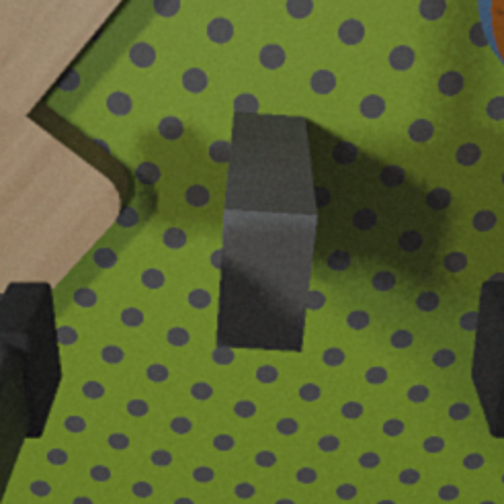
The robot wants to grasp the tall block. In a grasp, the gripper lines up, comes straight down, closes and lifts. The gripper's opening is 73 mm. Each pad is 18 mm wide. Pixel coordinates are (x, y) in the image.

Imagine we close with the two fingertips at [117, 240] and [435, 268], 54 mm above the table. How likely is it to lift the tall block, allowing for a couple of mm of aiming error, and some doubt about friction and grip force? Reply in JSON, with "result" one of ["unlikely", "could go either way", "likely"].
{"result": "likely"}
